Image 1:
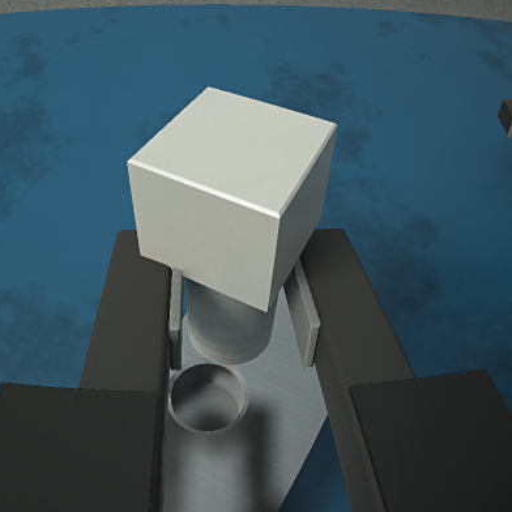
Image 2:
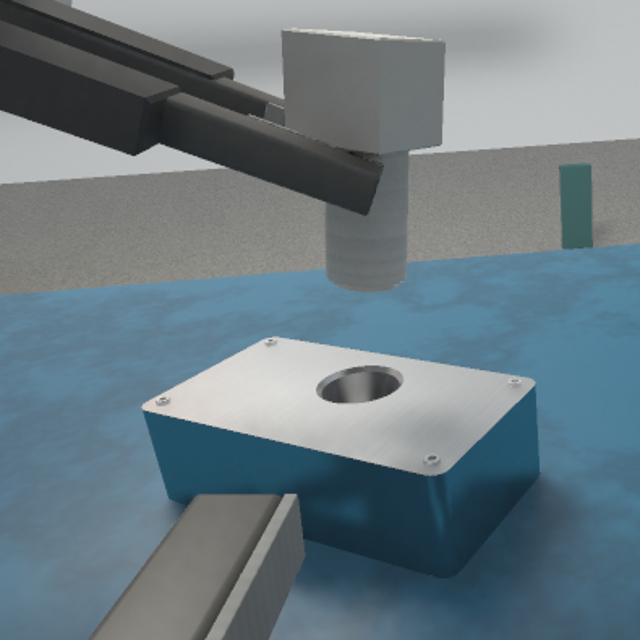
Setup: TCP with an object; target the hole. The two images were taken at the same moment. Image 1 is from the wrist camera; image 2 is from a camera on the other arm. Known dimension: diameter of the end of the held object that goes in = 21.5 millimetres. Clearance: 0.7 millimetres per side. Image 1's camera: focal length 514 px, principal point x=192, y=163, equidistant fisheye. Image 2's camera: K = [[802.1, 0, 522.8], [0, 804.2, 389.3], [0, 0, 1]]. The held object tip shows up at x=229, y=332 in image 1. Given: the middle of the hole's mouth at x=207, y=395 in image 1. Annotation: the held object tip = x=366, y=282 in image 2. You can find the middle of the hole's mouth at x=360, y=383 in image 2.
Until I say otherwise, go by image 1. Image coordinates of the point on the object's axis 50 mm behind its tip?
x=236, y=190
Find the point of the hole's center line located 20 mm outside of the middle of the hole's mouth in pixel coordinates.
x=209, y=373
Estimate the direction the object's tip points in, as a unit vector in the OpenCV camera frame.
[0.03, 0.78, 0.63]
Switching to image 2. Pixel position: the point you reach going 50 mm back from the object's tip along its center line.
x=366, y=86
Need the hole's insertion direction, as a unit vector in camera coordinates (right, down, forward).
[0.05, 0.89, 0.44]
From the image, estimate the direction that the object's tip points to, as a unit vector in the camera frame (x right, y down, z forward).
[-0.08, 0.91, 0.41]
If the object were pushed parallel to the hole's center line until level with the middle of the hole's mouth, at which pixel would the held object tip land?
x=382, y=389
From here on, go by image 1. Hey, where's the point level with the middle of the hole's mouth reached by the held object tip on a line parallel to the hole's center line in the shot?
x=223, y=374
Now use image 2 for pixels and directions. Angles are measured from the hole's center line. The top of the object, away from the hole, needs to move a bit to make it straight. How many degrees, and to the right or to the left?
8° to the left
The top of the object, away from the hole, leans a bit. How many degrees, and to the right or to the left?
8° to the right
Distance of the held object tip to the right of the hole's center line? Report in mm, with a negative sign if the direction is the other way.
6
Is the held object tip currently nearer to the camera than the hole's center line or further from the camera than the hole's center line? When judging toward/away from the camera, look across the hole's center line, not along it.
Nearer
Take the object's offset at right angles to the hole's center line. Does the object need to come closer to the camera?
No.
